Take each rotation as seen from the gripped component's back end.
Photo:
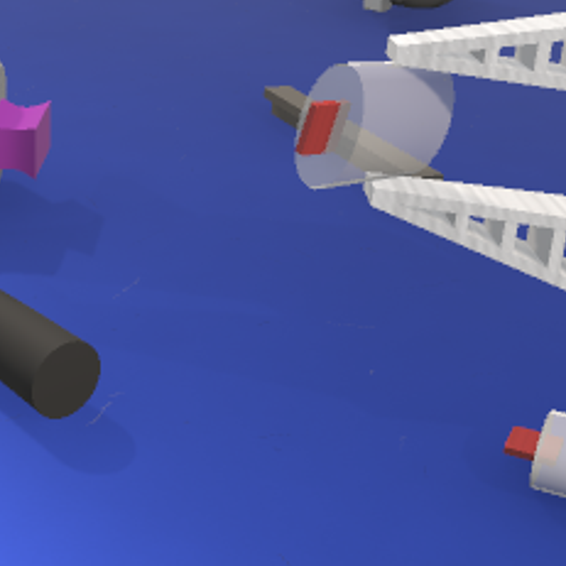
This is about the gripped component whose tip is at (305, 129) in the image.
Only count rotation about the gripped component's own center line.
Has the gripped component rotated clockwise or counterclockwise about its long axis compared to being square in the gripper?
counterclockwise
